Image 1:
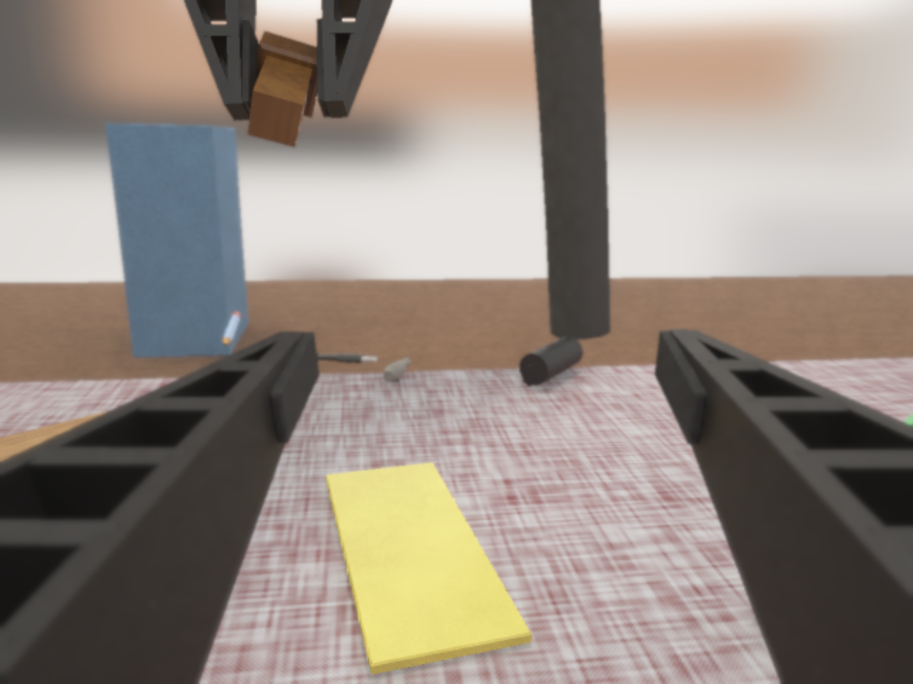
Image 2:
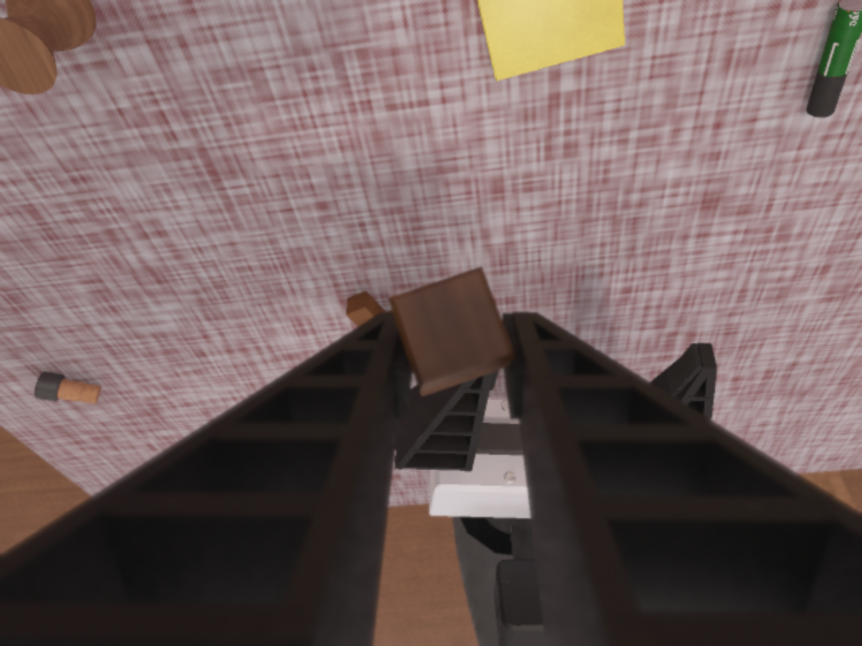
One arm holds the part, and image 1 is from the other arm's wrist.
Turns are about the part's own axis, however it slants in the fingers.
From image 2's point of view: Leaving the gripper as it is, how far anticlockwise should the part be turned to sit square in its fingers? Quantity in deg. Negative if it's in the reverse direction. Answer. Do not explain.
-19.1
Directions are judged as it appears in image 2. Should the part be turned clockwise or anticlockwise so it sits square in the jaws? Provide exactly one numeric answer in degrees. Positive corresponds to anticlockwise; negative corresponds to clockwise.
-19.1
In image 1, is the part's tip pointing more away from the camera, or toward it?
Toward
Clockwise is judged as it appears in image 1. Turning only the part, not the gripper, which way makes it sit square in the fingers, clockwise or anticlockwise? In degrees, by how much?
Anticlockwise, 19.1°
